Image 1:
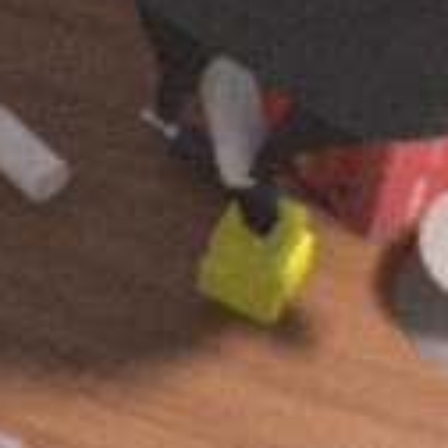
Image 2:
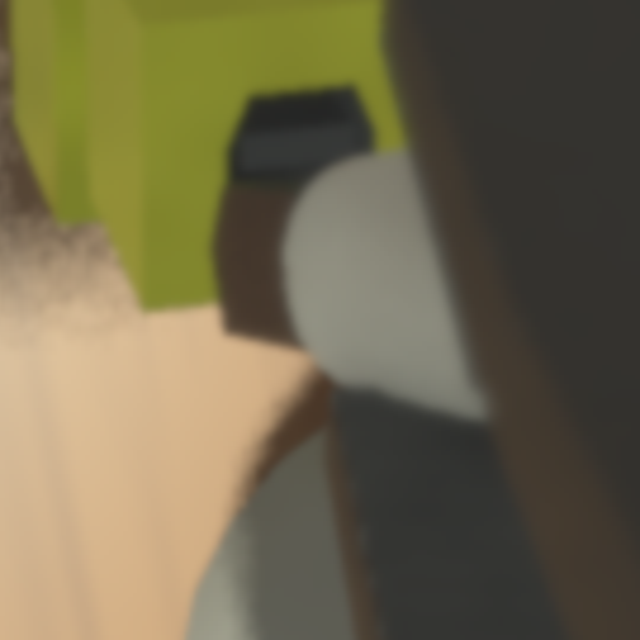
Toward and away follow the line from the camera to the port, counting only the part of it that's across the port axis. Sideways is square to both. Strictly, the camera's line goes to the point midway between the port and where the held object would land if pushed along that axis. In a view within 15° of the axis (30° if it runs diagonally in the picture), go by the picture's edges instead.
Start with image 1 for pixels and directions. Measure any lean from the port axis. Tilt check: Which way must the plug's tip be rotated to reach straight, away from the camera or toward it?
The tip must be rotated 24° away from the camera.

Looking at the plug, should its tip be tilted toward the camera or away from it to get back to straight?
away

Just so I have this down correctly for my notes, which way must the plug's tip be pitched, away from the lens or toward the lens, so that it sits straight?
Away

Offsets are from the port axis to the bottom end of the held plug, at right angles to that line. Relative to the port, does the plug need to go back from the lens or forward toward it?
Back from the lens, 3.8 mm.

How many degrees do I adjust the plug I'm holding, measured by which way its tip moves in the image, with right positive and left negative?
-17°

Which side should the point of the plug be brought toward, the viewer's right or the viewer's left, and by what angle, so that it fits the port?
The viewer's left, 17°
